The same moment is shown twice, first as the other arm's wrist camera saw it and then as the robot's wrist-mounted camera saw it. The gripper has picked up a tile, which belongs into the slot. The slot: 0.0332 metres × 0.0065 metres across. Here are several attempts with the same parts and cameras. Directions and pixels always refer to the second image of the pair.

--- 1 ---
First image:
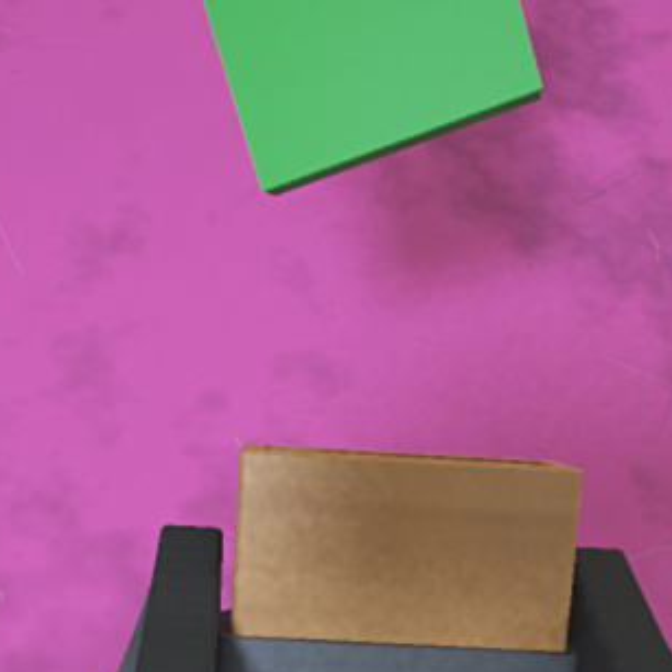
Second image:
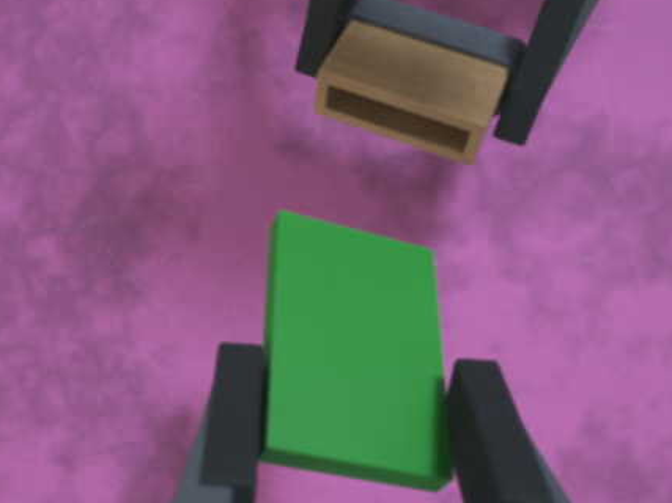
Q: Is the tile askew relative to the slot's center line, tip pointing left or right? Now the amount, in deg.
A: 21 deg left
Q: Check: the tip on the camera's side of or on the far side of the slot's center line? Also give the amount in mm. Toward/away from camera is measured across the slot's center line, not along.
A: 2.0 mm to the far side

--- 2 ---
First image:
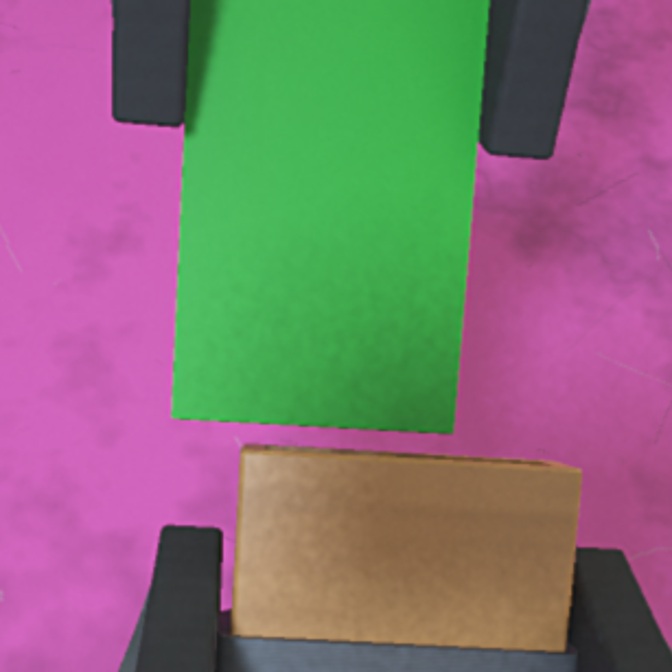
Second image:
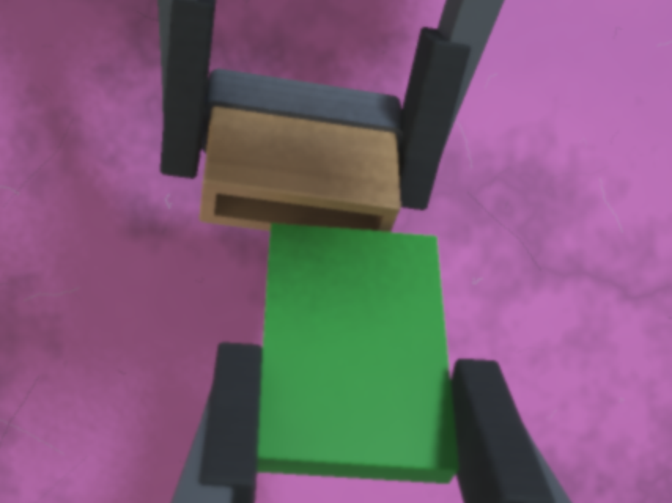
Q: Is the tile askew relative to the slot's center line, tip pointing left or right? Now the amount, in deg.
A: 0 deg
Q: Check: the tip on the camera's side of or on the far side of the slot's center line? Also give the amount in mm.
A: 3.8 mm to the far side
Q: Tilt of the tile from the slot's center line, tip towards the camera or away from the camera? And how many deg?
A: 0 deg

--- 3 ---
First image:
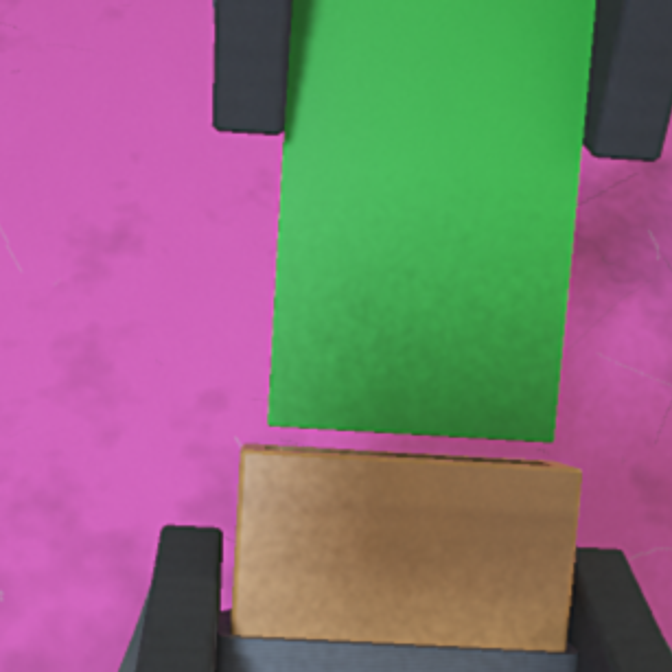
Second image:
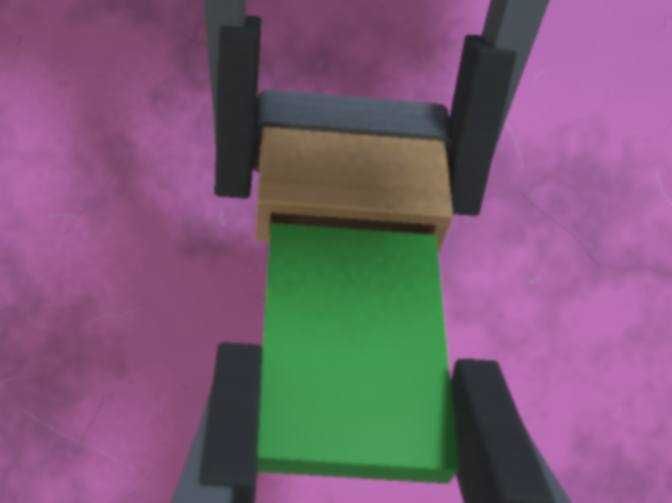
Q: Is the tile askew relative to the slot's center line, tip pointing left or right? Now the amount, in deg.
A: 0 deg
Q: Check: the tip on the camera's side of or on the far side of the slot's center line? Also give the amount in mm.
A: 0.0 mm
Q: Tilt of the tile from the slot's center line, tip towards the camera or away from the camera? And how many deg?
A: 0 deg
